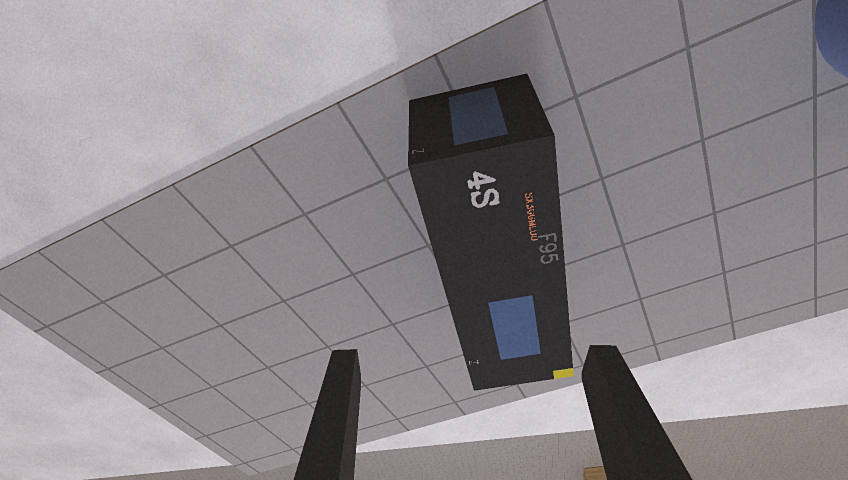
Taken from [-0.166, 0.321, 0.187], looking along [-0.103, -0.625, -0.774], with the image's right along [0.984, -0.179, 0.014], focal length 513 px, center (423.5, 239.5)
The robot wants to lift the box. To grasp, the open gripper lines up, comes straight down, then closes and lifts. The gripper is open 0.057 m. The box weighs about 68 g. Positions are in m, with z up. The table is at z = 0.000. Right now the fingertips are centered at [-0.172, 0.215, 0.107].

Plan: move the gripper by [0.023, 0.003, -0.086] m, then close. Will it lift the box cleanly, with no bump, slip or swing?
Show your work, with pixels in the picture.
Open fingertips: [435, 161] and [588, 159]
Their height above the table: 0.020 m
Way in: a finger hits the box at [425, 217].
Answer: No

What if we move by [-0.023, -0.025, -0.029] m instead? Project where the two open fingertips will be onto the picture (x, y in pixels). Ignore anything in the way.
[319, 346] and [491, 343]

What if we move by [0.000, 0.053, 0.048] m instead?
[206, 421] and [699, 413]

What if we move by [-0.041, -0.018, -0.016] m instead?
[247, 372] and [433, 369]
